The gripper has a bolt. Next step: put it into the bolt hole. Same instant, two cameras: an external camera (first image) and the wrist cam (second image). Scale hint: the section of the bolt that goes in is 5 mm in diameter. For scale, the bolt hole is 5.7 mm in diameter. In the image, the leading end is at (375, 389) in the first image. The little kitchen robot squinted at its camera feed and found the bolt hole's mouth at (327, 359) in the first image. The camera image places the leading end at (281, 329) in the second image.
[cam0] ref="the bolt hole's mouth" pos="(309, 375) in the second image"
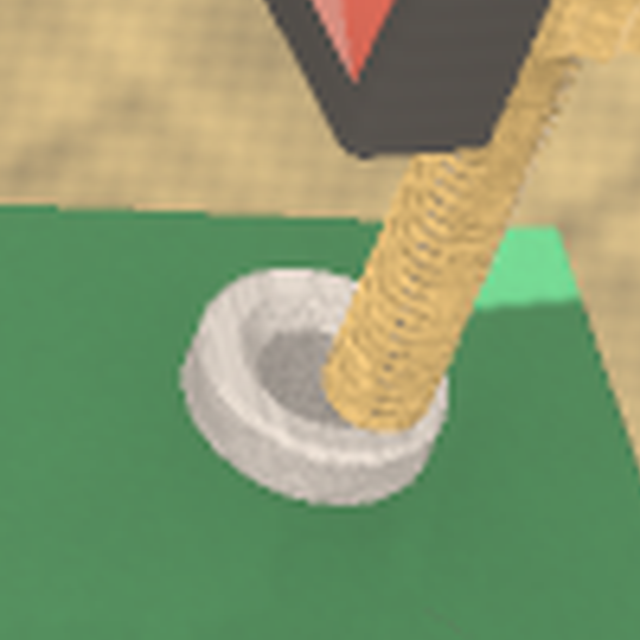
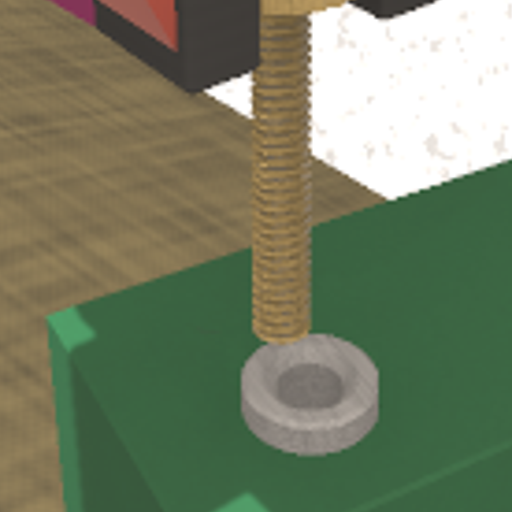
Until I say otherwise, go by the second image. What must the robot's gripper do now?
Tilt the bolt's rear end 7.3° toward the camera, pivoting on its leading end. Move the bolt 2.3 mm right and 3.0 mm toward the camera. Then guide it straight in.
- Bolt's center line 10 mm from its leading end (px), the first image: (436, 245)
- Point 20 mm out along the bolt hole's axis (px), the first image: (469, 31)
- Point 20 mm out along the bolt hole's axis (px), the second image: (308, 167)
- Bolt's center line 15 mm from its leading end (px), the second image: (281, 164)
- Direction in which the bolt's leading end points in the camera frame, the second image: [0.01, 0.97, 0.26]
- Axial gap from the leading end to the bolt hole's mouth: 2.3 mm
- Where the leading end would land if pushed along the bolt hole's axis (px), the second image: (281, 350)
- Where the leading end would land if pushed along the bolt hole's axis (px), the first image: (359, 425)
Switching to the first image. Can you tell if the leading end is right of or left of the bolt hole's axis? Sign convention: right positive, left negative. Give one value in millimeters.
2.4
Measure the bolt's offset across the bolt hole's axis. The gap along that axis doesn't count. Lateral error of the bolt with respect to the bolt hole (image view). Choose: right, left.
Right
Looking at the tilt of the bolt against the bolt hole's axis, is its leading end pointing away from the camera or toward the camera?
Away
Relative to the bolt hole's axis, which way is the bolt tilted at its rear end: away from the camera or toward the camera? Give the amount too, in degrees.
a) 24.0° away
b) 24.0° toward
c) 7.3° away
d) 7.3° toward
d
